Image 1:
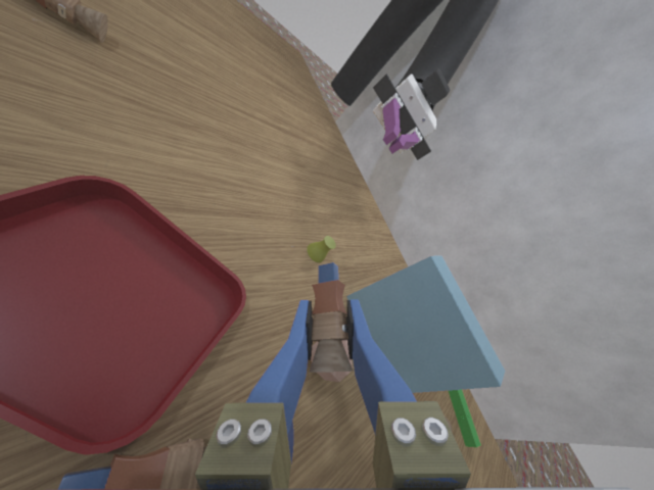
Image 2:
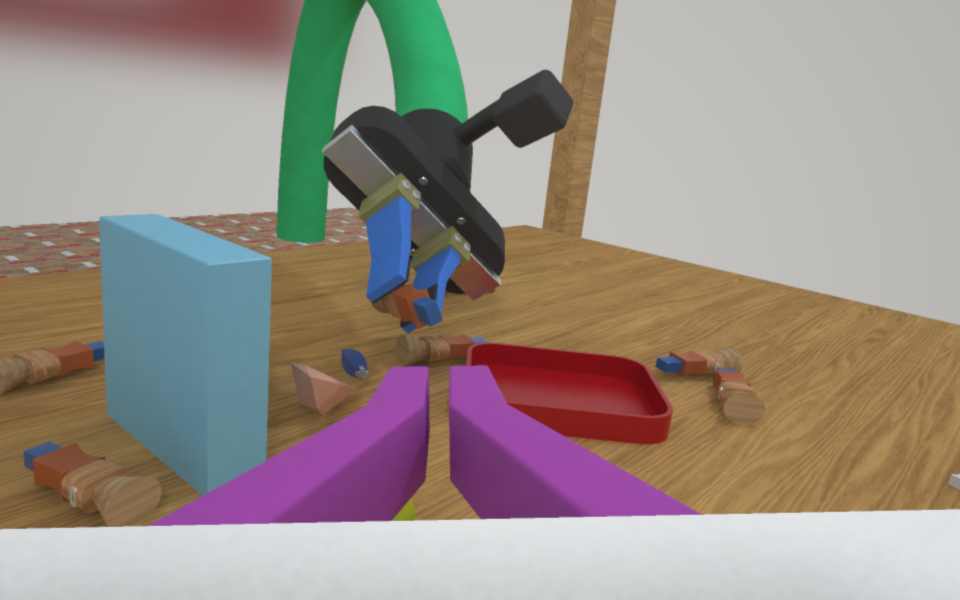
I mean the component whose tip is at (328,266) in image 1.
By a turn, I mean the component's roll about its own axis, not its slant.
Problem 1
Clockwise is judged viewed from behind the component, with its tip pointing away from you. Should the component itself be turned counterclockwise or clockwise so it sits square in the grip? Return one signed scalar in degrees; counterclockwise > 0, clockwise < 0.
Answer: -26

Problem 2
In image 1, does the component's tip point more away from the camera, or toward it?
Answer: Away
